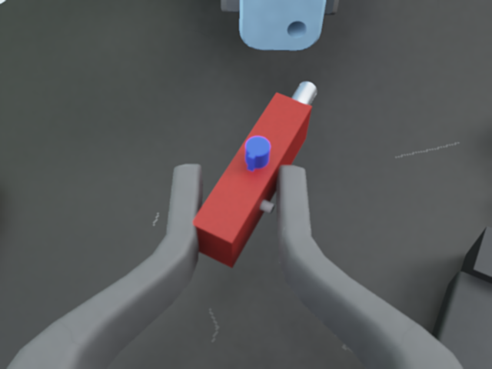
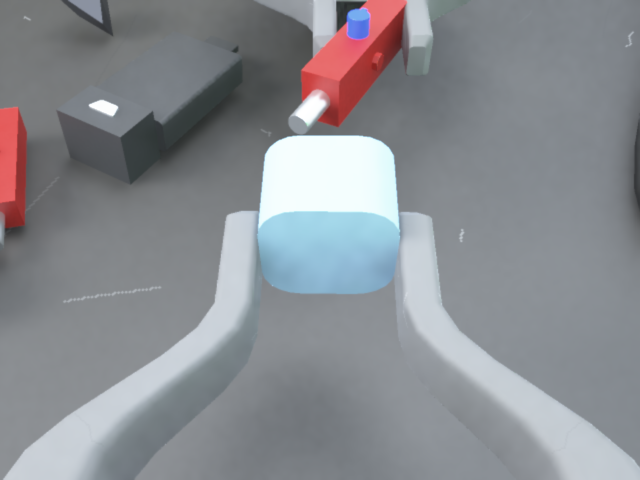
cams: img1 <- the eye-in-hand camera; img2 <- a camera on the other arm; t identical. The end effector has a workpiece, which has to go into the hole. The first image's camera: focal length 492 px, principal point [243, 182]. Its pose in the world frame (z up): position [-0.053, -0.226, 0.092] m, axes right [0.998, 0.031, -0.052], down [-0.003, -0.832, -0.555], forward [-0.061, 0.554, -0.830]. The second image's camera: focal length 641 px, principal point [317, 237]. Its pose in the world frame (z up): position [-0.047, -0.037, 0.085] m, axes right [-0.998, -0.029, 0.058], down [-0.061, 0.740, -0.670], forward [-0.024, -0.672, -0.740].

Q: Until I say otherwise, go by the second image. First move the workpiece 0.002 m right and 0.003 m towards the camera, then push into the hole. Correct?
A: Not yet. Swing the workpiece's rear end 26° left and 4° towards the camera, pivoting on its tip. Then make that move, and push it straight in.
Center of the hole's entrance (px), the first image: [297, 29]
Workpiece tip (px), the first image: [308, 88]
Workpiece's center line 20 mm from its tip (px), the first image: [273, 147]
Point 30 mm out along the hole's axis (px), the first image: [303, 108]
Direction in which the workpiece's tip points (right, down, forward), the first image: [0.46, -0.74, 0.49]
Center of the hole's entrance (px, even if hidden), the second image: [304, 192]
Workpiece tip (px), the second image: [297, 125]
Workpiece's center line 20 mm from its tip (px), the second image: [341, 75]
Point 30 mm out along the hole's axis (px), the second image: [309, 84]
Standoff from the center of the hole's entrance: 0.020 m
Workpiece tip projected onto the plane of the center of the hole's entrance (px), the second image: [293, 201]
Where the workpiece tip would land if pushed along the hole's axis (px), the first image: [303, 37]
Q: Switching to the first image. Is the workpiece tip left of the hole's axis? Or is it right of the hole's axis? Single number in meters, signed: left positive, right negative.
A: -0.002
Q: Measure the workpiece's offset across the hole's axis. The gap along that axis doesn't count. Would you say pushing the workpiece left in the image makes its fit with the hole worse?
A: No
